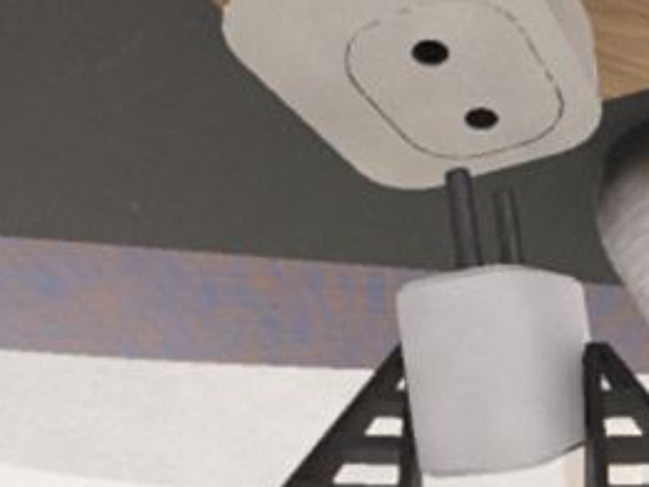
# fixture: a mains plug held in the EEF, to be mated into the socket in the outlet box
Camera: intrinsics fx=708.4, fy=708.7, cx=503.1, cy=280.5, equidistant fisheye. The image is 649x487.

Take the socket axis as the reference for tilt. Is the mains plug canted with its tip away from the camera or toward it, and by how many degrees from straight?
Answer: Tip toward the camera, 19.0°
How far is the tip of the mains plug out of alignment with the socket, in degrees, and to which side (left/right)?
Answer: 9.3 degrees, left
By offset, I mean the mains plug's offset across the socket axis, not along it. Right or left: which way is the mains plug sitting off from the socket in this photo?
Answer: right
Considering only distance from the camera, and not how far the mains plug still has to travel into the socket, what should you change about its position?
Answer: Move it closer to the camera
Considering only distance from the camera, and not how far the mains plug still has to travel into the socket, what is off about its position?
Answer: It is too far from the camera
